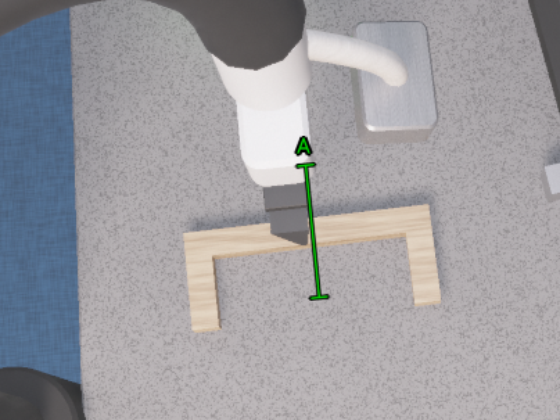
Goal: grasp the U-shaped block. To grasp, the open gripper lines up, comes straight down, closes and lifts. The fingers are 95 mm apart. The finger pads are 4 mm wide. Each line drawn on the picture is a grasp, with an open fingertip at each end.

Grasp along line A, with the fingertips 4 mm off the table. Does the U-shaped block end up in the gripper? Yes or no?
Yes
